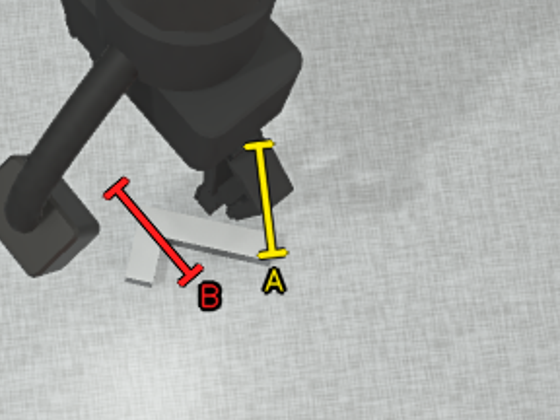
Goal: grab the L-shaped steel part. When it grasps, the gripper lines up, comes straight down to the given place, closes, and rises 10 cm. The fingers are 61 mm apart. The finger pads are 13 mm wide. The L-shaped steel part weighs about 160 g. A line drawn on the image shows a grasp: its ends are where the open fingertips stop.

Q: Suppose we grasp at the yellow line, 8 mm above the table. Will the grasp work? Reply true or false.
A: false
